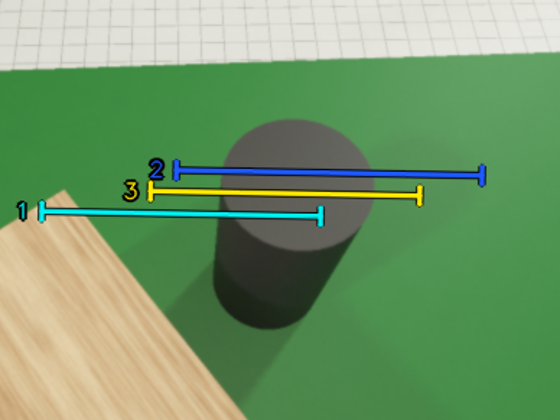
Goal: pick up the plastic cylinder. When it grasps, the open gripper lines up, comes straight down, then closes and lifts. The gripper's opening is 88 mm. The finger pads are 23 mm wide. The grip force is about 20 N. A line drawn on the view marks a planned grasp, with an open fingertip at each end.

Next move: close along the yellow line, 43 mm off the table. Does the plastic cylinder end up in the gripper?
Yes.
